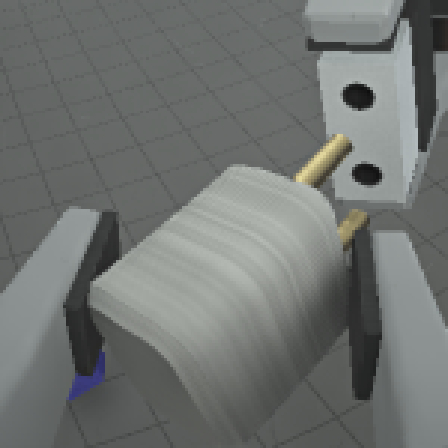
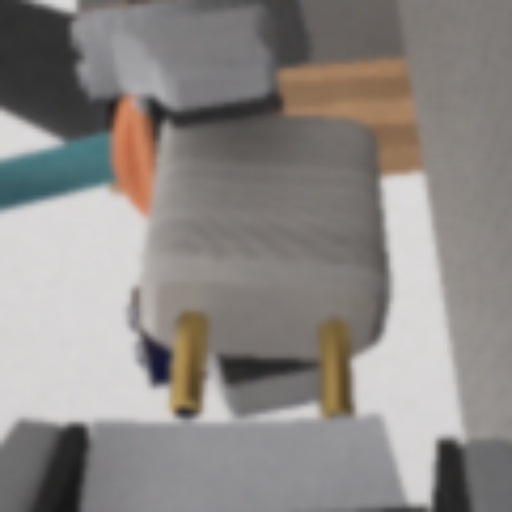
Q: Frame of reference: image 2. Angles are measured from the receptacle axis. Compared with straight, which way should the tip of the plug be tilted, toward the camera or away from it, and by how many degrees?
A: Toward the camera, 19°
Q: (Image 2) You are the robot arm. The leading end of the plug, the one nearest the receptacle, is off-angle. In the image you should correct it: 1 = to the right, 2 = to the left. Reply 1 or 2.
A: 1
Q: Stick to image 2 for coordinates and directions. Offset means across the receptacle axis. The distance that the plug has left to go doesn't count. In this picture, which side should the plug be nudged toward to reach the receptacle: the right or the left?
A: It should be nudged toward the left.
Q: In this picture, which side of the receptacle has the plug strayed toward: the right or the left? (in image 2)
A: It has strayed toward the right.
